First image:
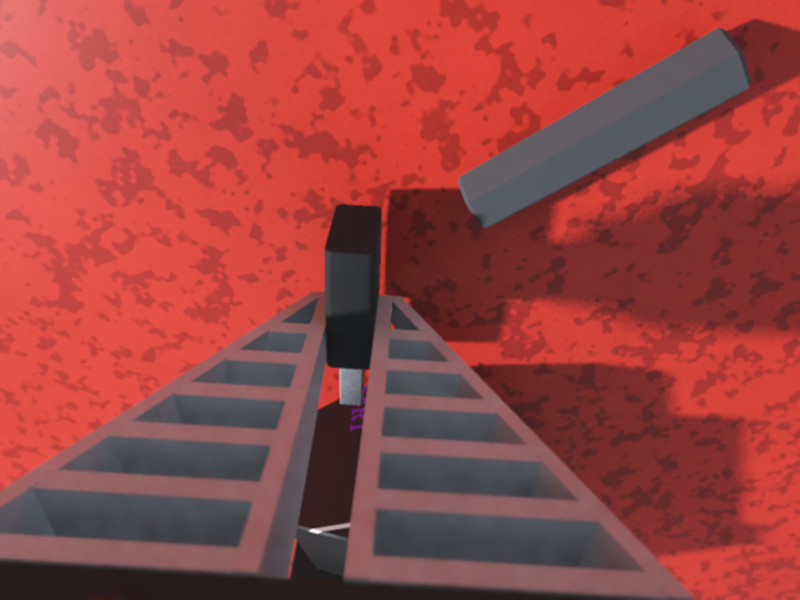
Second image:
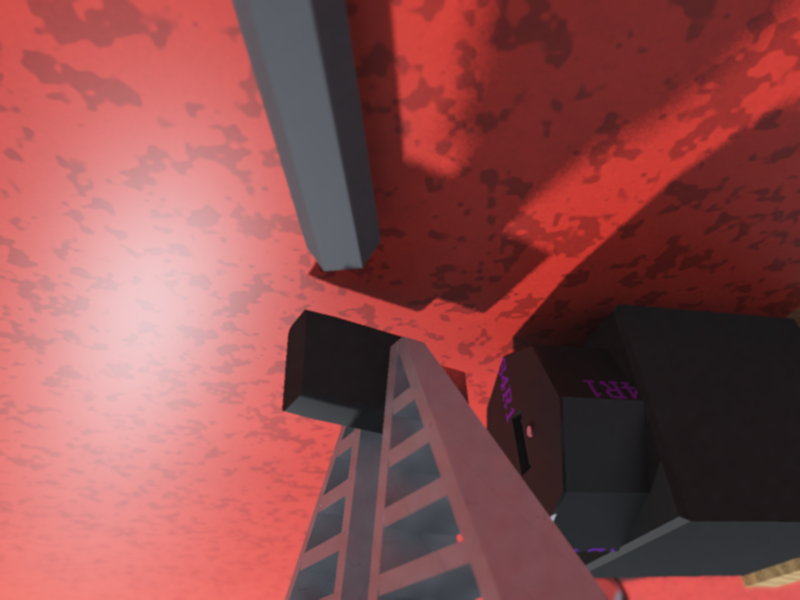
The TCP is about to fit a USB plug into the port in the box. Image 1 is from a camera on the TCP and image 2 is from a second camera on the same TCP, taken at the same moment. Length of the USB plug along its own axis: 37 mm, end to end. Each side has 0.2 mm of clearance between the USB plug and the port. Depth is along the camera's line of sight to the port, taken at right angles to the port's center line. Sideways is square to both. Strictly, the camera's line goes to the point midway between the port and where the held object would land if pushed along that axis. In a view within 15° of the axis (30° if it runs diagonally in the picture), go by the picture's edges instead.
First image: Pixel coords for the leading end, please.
(353,384)
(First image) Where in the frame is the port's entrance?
(368,450)
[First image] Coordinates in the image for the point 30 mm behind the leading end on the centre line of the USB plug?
(354,263)
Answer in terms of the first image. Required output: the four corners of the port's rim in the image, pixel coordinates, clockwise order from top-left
(360,430), (381,426), (378,473), (355,477)
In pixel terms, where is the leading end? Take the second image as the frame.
(462,401)
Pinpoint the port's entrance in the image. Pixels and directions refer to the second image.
(521,442)
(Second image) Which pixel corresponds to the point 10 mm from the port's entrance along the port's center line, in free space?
(473,440)
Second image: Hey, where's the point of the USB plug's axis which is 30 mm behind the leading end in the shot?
(331,368)
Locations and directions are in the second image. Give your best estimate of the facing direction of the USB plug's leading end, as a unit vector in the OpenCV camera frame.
[0.85, 0.28, 0.45]
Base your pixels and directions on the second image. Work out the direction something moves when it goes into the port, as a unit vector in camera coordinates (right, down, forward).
[0.98, 0.08, 0.19]
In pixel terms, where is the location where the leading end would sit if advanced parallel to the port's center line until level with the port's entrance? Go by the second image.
(513,404)
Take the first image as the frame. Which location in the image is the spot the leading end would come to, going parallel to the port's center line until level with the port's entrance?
(371,420)
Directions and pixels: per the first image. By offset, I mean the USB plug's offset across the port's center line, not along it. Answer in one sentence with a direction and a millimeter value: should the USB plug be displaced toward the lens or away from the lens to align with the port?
It should be displaced 7.7 mm toward the lens.
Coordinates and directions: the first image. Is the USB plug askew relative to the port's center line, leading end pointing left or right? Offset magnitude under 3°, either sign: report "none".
left
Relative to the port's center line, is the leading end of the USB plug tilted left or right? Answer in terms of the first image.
left
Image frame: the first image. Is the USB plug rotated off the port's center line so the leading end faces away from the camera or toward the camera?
away
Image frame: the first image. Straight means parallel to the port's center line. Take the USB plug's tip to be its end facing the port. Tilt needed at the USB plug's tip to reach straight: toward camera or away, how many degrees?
Toward, 8°
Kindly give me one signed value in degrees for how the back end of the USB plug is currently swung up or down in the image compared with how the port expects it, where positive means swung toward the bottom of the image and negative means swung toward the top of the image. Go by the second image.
-9°
